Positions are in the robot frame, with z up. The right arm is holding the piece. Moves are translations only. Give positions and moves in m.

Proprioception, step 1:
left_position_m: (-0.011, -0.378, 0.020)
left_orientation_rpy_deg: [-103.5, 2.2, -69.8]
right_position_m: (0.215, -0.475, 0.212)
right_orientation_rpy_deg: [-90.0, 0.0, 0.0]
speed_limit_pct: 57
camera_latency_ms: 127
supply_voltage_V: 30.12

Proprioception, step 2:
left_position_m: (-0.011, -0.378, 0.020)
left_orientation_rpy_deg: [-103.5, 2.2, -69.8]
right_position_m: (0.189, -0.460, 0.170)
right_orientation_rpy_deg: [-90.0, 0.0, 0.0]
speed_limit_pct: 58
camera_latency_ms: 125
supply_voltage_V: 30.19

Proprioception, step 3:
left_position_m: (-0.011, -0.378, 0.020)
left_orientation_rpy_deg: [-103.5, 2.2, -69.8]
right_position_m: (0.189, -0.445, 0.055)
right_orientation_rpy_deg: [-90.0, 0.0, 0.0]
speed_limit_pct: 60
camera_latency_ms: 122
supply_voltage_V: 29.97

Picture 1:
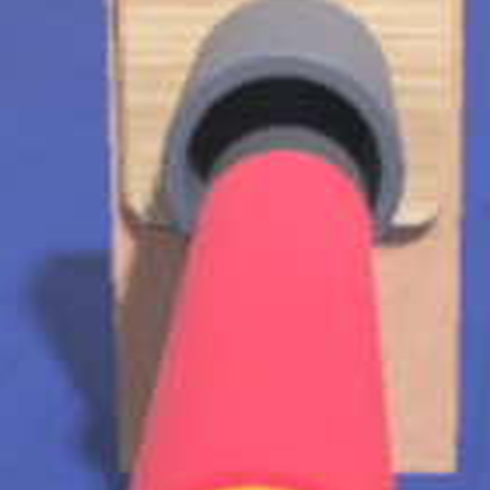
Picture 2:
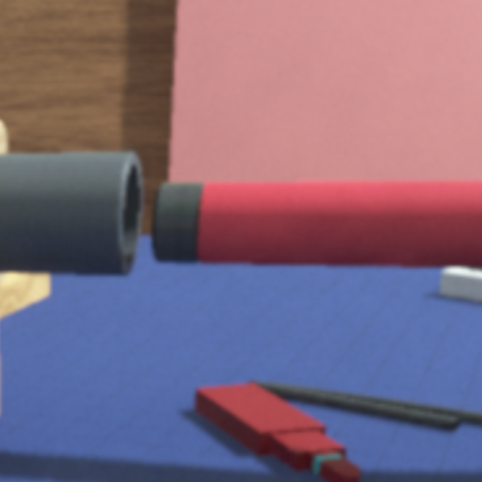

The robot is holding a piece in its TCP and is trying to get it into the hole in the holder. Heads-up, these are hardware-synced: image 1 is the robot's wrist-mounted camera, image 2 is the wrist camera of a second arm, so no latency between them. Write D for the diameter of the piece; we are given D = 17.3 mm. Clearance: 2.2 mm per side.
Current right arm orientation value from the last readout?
[-90.0, 0.0, 0.0]

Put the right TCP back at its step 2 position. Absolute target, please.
(0.189, -0.460, 0.170)

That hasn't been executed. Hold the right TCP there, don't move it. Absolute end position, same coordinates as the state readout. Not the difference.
(0.189, -0.445, 0.055)
